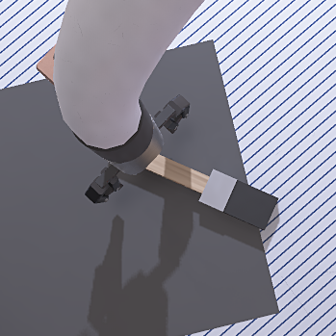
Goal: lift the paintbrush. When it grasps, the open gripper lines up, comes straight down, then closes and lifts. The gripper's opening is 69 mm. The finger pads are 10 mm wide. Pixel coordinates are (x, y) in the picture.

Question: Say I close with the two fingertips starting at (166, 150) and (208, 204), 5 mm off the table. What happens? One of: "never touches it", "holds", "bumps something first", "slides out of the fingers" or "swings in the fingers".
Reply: bumps something first
